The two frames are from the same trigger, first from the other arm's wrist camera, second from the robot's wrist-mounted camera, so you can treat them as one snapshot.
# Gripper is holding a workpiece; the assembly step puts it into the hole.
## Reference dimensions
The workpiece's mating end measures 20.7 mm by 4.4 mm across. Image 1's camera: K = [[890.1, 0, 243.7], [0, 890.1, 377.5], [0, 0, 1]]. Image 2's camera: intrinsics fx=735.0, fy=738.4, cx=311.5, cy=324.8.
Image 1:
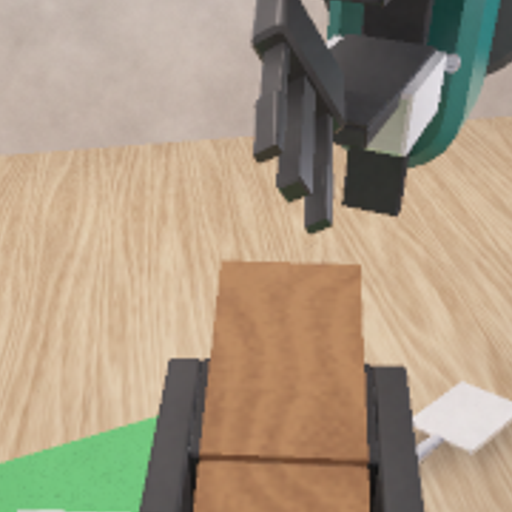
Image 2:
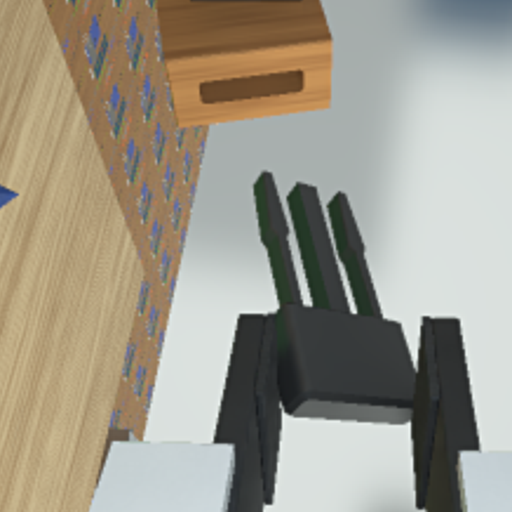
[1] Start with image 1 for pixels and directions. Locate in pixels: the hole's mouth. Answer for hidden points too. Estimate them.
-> (287, 349)
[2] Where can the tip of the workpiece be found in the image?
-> (293, 191)
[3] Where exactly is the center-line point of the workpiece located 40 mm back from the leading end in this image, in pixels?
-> (301, 57)
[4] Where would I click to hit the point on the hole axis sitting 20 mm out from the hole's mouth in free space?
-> (290, 255)
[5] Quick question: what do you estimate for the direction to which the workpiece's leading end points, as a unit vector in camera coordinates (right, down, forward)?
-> [-0.07, 0.77, -0.64]
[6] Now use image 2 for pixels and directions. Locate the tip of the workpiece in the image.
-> (300, 190)
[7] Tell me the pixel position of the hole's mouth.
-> (252, 87)
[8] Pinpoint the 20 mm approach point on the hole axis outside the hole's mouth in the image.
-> (267, 156)
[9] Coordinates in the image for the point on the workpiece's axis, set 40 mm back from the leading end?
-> (348, 373)
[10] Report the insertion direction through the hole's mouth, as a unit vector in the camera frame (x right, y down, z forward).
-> [-0.19, -0.84, 0.51]
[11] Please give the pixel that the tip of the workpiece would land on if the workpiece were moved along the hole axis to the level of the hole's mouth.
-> (274, 83)
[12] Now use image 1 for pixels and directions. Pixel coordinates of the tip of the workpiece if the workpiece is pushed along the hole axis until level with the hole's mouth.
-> (289, 327)
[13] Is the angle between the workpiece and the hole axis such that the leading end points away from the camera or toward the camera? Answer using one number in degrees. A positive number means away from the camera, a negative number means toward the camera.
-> 1
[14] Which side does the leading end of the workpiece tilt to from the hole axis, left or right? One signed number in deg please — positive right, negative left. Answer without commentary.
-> -1
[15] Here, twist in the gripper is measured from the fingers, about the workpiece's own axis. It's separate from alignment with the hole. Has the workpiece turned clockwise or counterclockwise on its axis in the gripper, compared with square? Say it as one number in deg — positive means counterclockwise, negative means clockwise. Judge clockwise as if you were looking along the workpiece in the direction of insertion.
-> -33
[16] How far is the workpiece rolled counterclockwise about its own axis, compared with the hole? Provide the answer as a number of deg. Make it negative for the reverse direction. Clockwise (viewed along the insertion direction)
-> -31
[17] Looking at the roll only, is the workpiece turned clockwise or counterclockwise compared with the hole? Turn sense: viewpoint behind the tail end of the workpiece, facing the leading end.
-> Clockwise
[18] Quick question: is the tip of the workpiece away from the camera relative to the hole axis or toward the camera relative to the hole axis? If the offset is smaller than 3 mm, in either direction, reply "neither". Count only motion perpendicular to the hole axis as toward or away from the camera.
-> Toward
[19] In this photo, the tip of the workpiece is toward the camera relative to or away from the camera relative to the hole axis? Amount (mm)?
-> Toward, 4.6 mm
